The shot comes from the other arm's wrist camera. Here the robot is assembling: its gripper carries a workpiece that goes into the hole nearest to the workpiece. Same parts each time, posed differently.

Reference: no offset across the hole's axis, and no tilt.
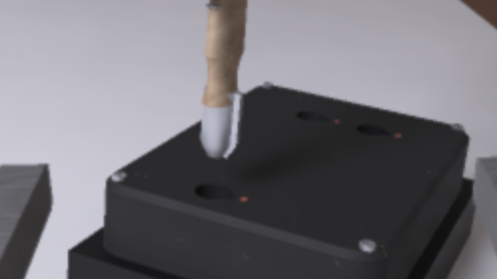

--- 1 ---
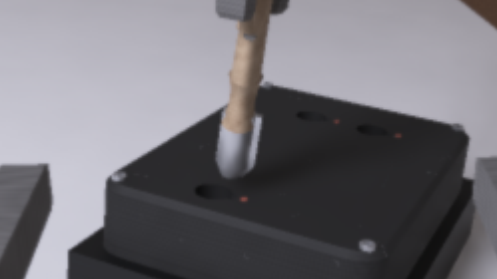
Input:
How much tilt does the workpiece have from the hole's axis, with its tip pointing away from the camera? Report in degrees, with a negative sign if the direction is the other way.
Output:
+3

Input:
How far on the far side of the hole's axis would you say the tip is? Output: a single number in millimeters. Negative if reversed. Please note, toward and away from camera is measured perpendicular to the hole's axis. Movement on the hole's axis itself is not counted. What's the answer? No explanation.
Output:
+1.2

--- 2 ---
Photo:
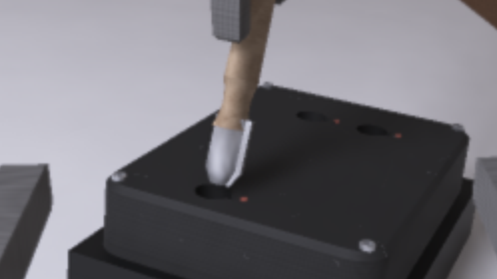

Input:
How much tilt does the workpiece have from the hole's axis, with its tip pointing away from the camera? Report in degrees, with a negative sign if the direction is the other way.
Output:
-16

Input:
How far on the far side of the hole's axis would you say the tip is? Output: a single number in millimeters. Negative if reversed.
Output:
+0.6

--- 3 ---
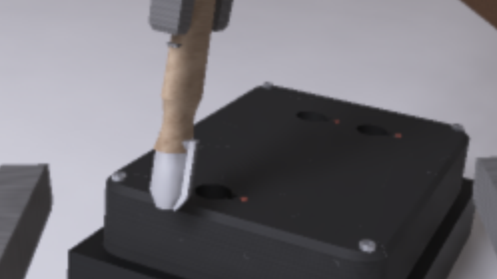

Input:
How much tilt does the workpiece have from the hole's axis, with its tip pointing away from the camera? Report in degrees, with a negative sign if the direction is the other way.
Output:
-8

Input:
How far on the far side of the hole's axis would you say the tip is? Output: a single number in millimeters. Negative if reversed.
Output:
-17.1

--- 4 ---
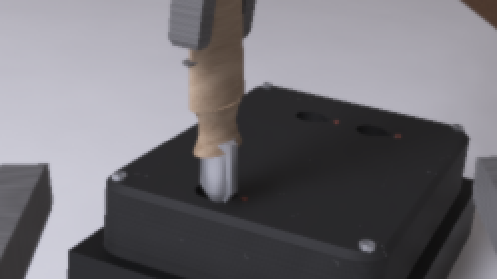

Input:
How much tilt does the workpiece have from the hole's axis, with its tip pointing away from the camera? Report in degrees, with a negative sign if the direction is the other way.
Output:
+9

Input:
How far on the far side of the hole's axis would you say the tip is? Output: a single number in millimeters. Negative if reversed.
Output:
-6.5

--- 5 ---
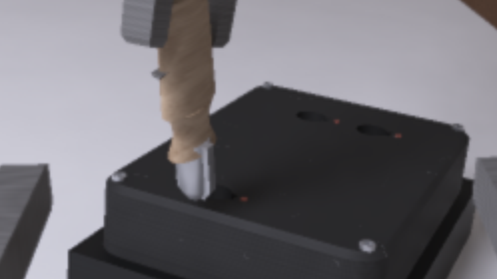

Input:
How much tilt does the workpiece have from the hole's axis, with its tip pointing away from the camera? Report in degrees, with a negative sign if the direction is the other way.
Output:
+18

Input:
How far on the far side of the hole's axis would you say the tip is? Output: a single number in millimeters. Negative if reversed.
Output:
-13.0
